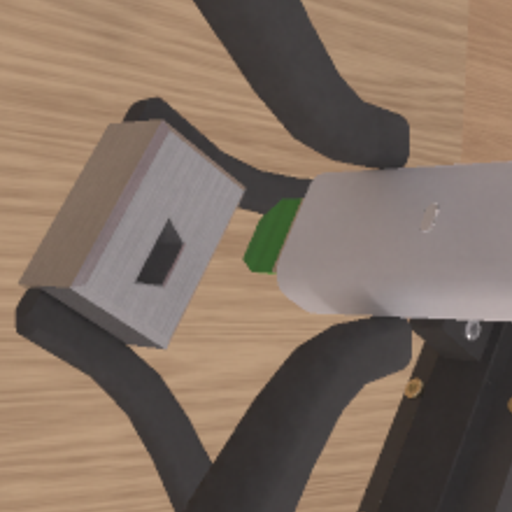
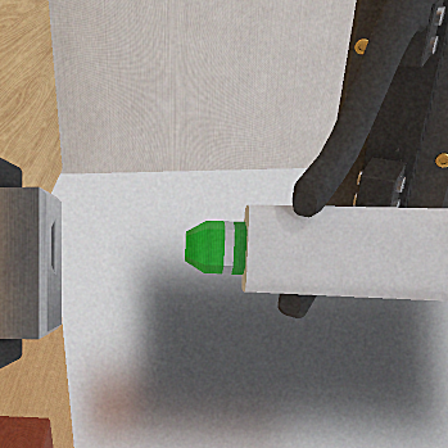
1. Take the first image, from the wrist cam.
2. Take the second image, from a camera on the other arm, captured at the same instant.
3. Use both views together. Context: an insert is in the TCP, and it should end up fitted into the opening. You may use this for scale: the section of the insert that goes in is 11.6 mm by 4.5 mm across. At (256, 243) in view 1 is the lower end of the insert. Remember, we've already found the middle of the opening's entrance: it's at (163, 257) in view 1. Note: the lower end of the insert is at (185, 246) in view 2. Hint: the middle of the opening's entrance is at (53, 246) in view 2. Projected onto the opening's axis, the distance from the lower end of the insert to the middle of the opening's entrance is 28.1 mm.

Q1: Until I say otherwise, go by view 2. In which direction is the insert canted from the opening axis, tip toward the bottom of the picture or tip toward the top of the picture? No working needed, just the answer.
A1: up
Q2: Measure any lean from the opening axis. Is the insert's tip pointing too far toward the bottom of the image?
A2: No
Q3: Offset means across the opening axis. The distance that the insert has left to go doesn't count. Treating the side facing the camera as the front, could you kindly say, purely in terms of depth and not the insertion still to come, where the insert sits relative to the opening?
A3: Behind it
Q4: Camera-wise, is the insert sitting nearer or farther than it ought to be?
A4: farther
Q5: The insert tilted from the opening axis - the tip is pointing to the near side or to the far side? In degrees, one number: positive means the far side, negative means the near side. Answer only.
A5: 0.8
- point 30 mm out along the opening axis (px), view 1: (290, 262)
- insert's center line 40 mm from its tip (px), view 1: (484, 240)
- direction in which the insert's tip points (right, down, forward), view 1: [-0.79, 0.03, 0.61]
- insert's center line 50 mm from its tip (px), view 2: (436, 254)
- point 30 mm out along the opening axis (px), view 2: (195, 246)
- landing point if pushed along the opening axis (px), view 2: (58, 246)
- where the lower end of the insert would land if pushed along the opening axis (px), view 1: (138, 240)
